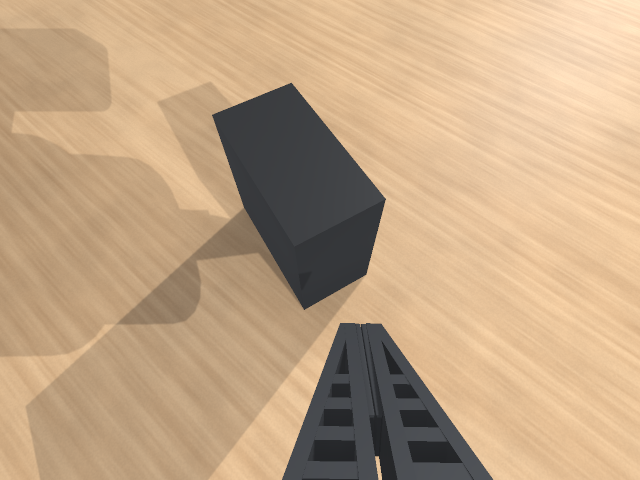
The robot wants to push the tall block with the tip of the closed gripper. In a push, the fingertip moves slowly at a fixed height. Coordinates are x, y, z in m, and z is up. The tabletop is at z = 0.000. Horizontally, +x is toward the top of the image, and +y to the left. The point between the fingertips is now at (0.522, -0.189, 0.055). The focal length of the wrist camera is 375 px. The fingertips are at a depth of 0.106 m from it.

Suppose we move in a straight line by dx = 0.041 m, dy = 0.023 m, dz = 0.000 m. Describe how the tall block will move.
It slides, and turns clockwise by about 15° (seen from above).

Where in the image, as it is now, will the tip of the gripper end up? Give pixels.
(285, 215)

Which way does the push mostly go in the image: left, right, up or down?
up
